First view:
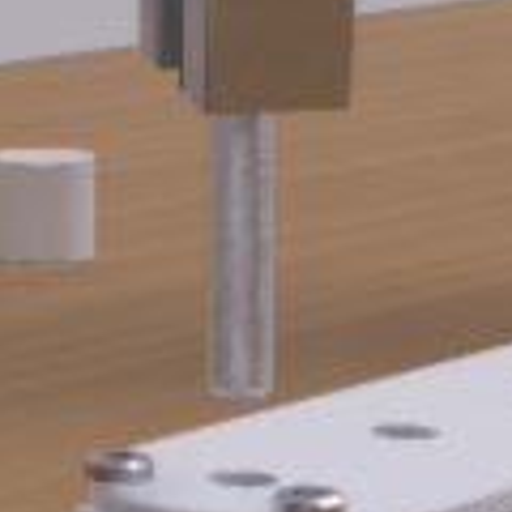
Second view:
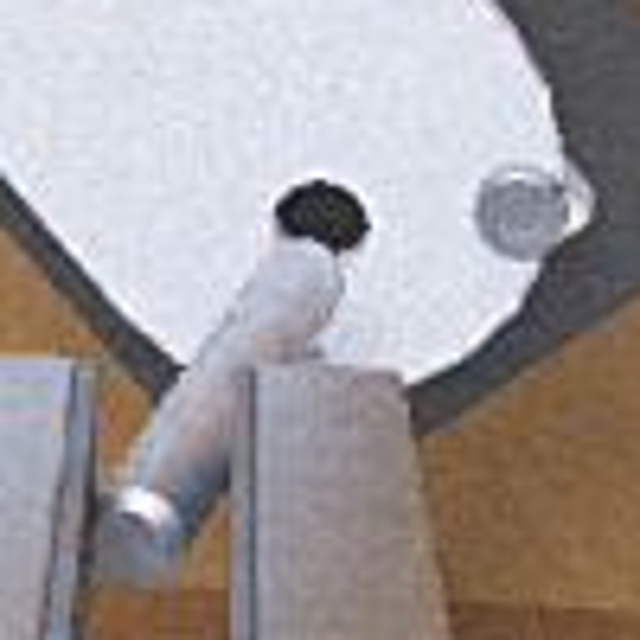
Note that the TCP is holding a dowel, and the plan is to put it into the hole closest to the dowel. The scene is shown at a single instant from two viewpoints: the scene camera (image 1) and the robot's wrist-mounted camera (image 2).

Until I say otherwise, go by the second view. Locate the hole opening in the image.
(320, 226)
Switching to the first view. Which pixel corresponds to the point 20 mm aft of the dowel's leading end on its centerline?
(240, 135)
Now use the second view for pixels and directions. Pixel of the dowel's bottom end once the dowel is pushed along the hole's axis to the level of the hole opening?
(317, 229)
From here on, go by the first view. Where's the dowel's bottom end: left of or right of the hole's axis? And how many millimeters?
0 mm
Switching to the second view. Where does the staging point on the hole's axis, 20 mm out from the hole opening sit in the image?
(277, 381)
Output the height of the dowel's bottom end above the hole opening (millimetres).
6 mm
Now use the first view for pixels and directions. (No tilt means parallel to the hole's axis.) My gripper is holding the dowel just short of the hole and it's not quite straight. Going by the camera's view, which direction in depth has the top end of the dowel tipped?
Away from the camera
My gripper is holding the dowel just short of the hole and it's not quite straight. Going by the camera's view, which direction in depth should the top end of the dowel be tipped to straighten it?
Toward the camera
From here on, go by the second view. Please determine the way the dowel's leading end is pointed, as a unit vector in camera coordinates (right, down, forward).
[0.26, -0.33, 0.91]
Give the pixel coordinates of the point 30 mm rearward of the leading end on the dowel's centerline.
(144, 521)
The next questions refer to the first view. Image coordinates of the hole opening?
(242, 478)
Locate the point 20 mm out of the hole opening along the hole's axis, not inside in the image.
(246, 222)
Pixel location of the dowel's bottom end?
(240, 396)
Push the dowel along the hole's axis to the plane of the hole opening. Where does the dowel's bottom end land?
(239, 478)
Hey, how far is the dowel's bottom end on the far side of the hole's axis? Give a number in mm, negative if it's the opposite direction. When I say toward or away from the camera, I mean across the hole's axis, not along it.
0
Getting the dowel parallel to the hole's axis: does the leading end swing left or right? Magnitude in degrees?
Left, 1°
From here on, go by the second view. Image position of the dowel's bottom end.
(304, 276)
